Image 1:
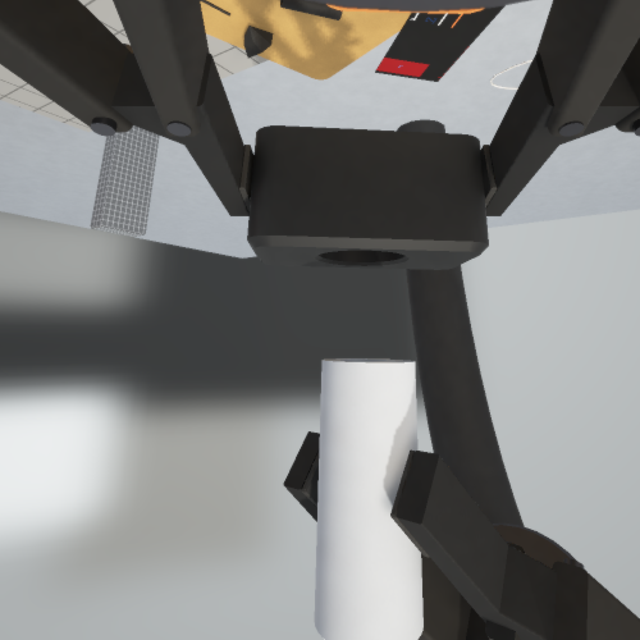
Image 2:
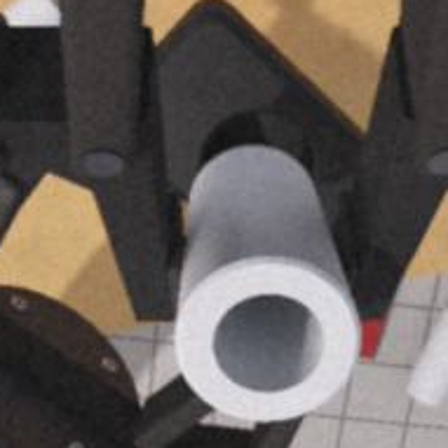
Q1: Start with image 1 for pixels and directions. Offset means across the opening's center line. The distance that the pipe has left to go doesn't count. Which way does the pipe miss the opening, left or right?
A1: right
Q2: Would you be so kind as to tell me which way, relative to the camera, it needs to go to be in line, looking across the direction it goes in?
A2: Away from the camera
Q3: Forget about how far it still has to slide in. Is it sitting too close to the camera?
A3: Yes
